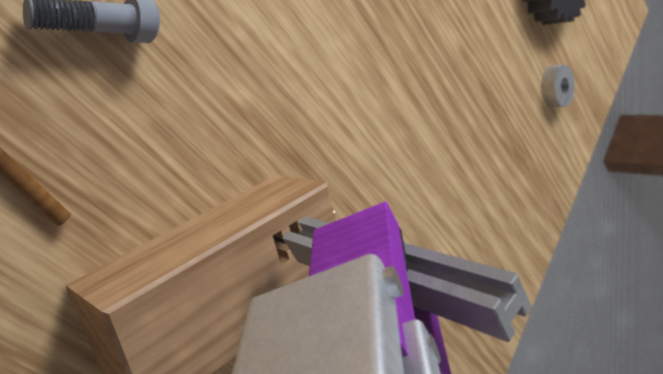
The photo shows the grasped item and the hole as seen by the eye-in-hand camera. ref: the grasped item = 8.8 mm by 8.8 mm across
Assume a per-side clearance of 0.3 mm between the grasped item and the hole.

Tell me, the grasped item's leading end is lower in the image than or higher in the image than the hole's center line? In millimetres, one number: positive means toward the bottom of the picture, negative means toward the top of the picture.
-2

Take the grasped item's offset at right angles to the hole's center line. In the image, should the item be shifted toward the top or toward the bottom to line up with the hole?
Toward the bottom

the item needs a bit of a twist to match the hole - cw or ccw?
cw

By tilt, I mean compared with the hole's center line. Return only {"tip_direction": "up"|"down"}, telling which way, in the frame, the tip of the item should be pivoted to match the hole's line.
{"tip_direction": "down"}

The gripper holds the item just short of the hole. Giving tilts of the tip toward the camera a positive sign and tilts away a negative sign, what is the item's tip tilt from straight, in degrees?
-3°

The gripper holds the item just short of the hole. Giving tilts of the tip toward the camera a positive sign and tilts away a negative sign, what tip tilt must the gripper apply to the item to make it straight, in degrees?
+3°

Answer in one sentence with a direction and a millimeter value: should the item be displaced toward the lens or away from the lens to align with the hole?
It should be displaced 4 mm away from the lens.

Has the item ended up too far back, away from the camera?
No

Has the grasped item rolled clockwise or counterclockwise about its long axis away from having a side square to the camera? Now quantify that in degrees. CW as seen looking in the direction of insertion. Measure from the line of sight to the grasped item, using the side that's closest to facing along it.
33° clockwise

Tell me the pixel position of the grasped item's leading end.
(300, 238)

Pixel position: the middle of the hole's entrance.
(289, 242)

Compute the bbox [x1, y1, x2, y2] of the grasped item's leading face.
[283, 216, 316, 261]

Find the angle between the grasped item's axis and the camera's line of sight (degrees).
38

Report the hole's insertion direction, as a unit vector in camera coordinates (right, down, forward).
[-0.66, -0.03, 0.75]

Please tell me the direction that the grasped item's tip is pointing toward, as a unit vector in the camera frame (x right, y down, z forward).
[-0.61, -0.04, 0.79]

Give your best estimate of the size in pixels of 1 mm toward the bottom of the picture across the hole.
3.5

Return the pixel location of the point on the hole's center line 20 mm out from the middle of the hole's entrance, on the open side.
(336, 255)

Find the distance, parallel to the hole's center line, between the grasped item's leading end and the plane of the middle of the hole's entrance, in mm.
9 mm

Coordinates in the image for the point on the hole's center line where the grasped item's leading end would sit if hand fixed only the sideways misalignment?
(309, 248)

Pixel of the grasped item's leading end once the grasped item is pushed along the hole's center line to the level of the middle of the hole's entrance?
(279, 233)
